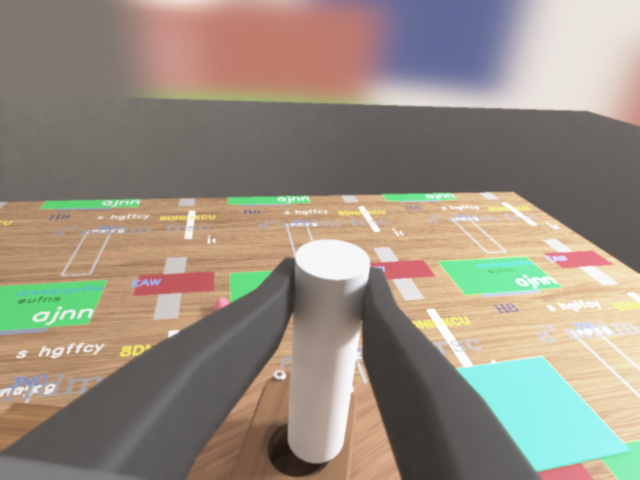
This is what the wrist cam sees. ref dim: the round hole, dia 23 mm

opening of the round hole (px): (297, 444)
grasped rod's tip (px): (315, 436)
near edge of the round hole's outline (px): (294, 473)
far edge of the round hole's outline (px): (300, 418)
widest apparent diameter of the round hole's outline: 60 px
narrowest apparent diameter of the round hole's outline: 55 px
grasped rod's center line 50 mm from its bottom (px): (325, 338)
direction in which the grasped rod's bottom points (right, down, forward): [-0.07, 0.87, 0.49]
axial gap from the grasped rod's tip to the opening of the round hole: 2 mm
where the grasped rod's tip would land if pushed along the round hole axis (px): (315, 440)

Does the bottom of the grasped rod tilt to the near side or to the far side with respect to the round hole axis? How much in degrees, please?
0.0°

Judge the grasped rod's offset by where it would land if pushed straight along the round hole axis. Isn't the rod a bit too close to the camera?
No

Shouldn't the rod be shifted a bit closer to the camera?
Yes

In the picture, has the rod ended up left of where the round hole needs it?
No

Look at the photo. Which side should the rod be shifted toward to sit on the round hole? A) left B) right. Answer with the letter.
A
